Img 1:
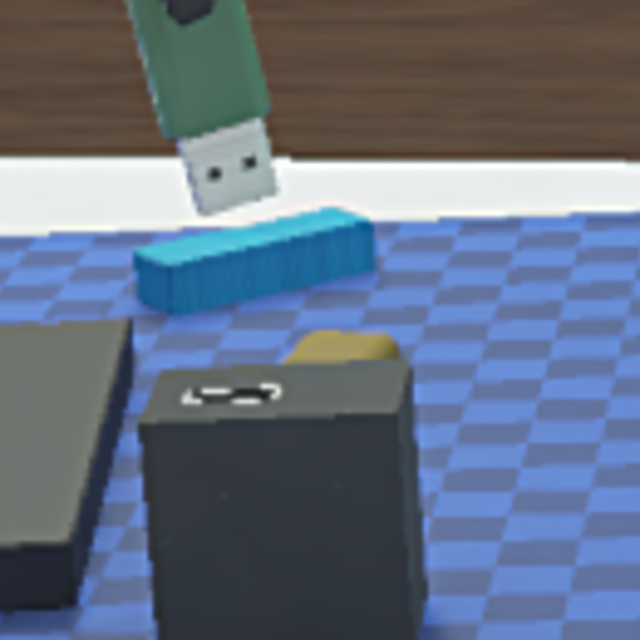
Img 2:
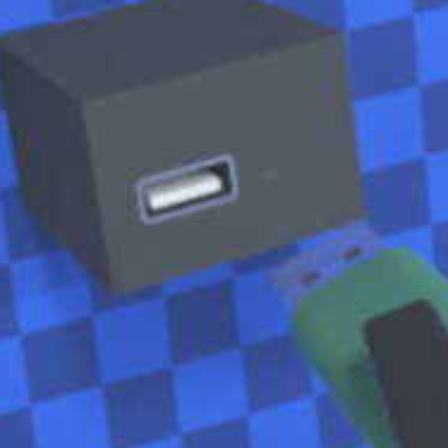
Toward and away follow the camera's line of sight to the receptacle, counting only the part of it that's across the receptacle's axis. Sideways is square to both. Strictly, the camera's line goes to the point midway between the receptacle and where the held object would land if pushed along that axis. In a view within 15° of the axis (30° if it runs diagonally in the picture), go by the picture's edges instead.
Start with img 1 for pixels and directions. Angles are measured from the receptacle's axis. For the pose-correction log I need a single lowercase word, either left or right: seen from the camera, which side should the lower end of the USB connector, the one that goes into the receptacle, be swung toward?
left
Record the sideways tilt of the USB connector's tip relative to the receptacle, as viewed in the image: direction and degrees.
Right, 10°
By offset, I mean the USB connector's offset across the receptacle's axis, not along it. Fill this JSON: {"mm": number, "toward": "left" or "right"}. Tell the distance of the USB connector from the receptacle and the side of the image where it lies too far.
{"mm": 3.1, "toward": "right"}
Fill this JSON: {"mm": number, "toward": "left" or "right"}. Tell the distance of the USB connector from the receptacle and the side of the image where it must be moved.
{"mm": 3.1, "toward": "left"}
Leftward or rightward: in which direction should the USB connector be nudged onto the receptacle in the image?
Leftward
